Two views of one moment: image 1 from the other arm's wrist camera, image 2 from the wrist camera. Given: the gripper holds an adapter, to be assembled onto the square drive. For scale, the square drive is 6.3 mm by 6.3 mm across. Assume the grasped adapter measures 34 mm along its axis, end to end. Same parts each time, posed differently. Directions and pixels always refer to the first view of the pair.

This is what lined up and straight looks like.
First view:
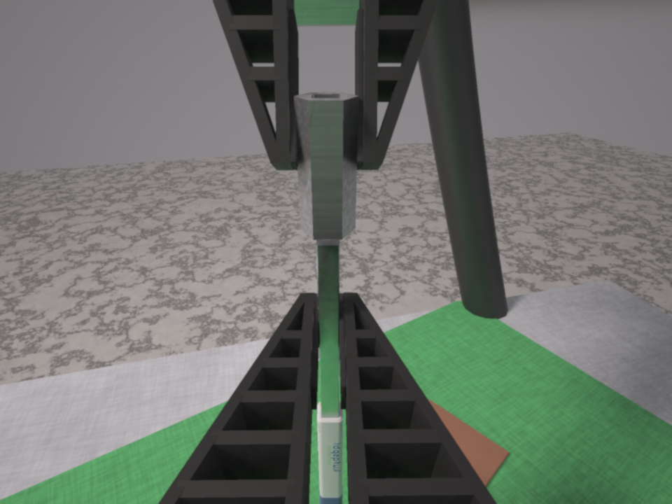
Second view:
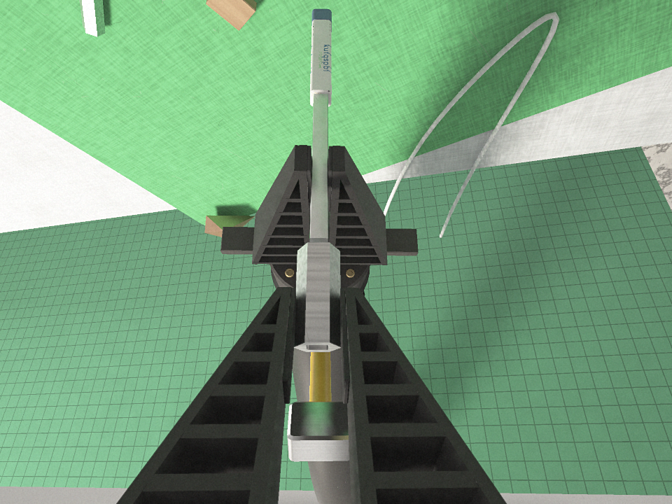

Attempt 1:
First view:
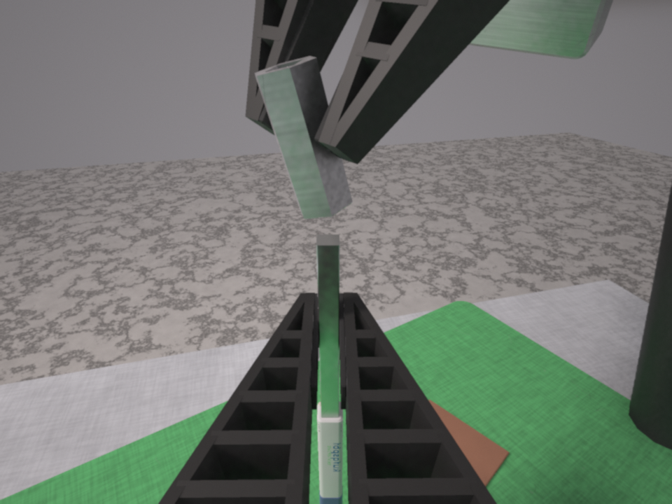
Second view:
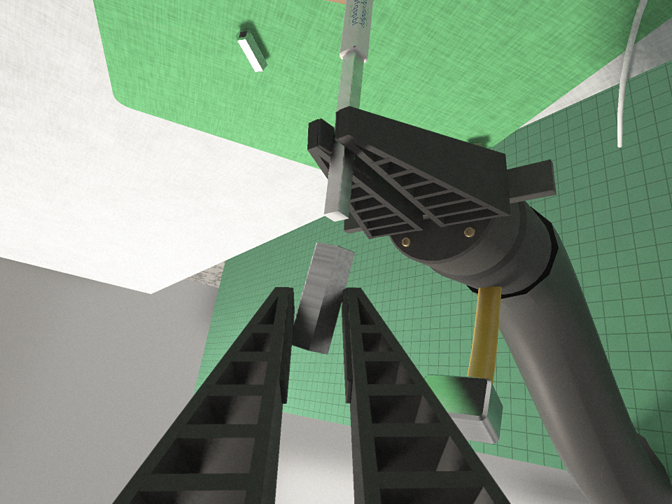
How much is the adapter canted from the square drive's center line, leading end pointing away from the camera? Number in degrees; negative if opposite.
+3

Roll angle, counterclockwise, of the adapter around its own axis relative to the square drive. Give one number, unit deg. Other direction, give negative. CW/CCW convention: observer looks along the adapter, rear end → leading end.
-16

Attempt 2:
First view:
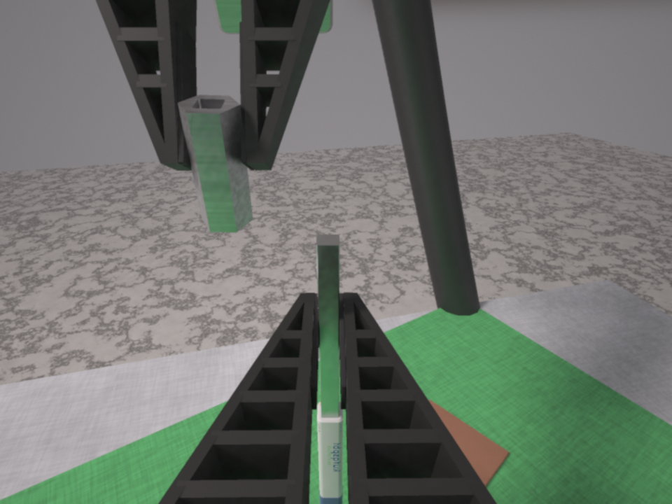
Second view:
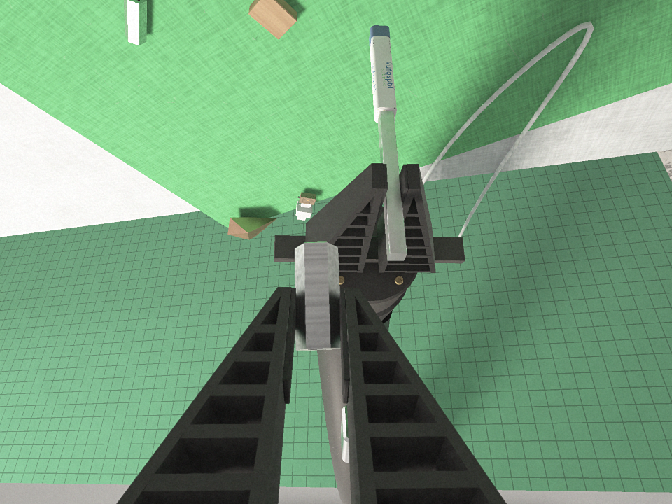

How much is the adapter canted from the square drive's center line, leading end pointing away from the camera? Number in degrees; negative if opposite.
+10

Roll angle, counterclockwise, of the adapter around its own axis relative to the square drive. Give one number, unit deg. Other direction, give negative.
+1

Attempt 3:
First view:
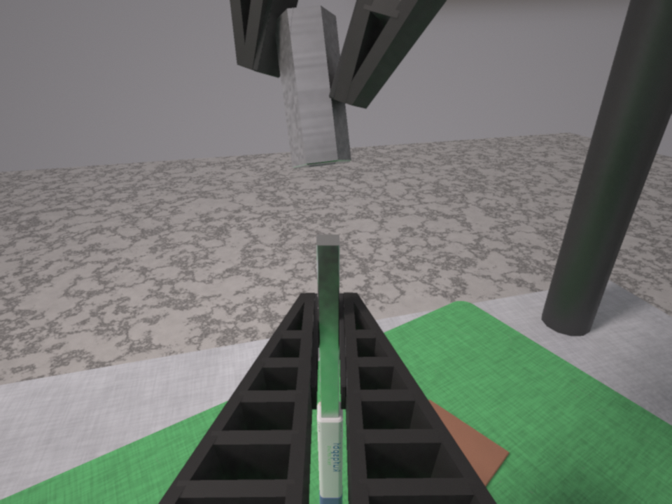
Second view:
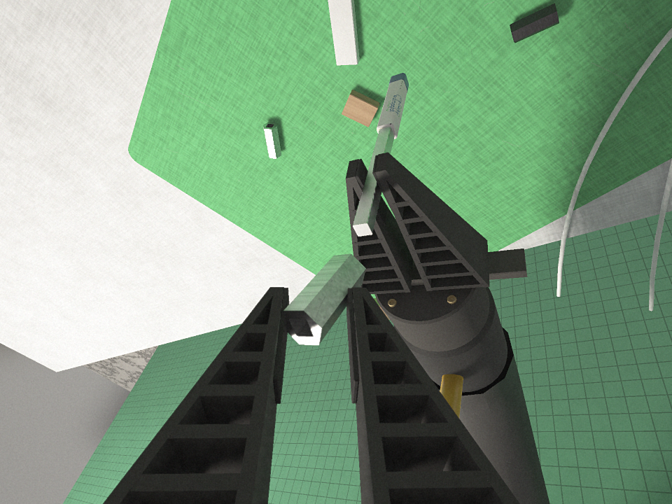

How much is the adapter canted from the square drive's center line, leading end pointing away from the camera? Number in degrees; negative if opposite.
-20

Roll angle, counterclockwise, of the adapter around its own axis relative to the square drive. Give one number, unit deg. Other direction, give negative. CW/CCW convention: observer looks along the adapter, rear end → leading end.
+3

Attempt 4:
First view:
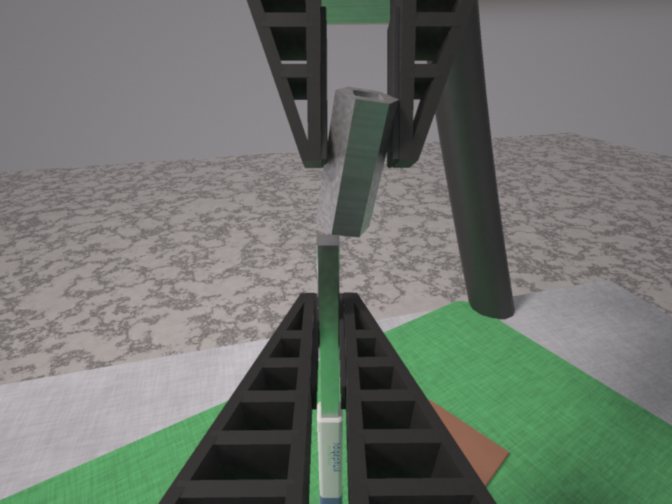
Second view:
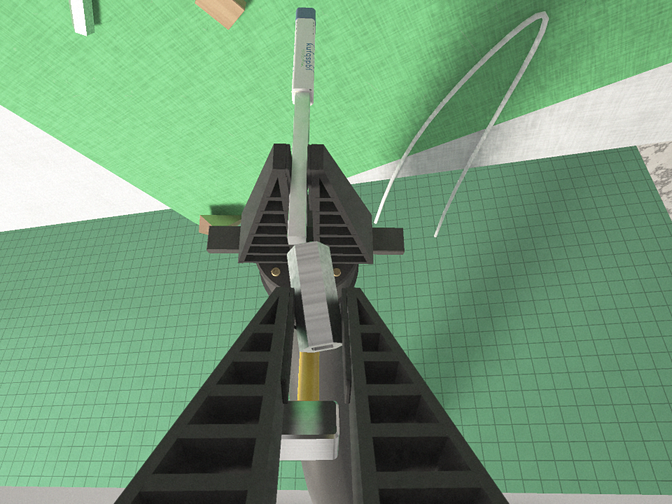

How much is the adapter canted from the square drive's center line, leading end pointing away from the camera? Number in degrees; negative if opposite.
+3

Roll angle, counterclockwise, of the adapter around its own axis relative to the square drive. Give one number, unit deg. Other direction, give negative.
+5

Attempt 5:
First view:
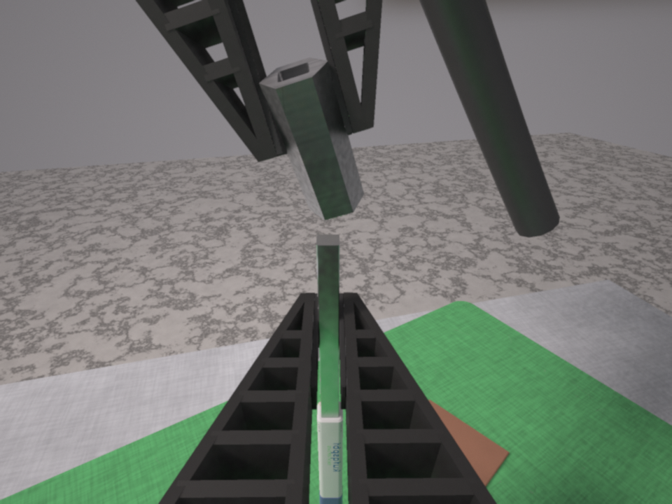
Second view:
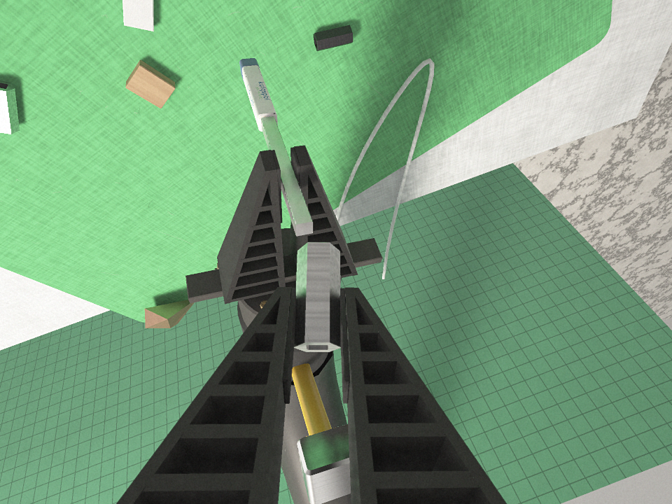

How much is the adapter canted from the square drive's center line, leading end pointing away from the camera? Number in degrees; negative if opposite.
+13

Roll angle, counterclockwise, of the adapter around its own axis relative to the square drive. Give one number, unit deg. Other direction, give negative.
+3
